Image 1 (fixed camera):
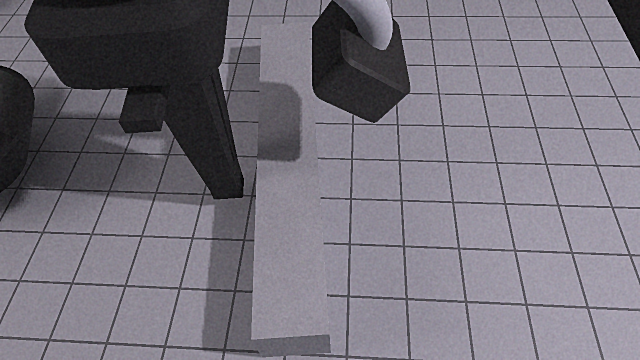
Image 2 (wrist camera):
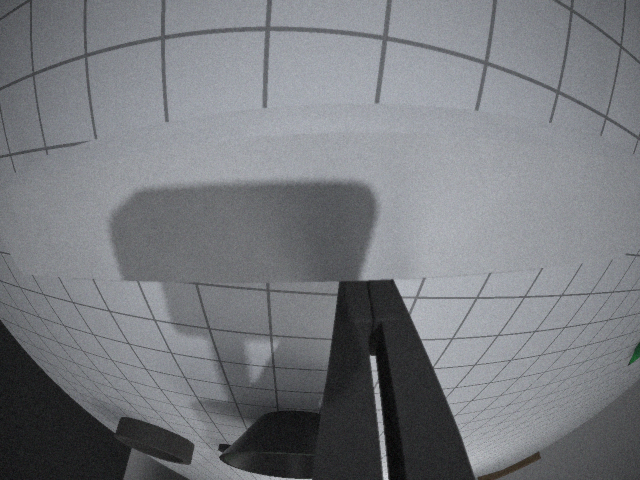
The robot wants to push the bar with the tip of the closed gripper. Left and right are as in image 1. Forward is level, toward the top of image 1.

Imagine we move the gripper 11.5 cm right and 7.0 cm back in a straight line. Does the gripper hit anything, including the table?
Yes.
